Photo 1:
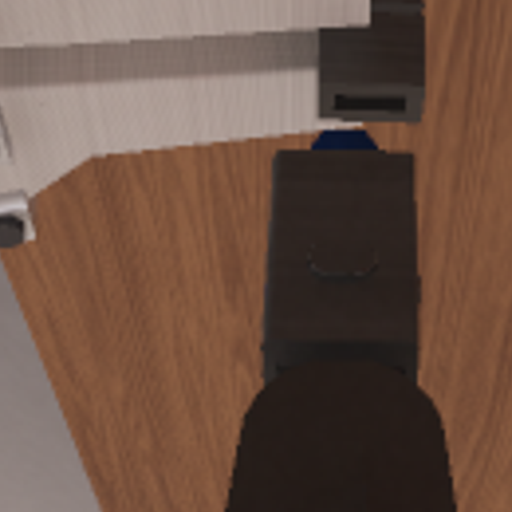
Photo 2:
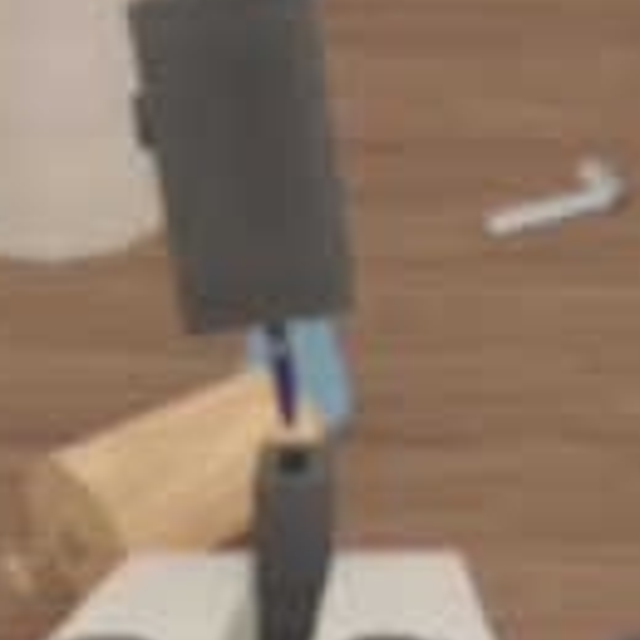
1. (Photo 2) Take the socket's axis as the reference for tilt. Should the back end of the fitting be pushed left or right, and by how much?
Right, 7.5°
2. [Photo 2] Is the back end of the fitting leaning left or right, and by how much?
Left, 7.5°
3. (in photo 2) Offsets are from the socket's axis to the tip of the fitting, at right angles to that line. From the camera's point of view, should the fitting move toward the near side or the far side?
Toward the far side.
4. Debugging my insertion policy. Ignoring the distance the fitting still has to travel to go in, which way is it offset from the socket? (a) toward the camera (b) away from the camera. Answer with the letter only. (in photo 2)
a
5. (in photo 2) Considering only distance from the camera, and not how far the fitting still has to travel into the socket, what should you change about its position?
Move it farther from the camera
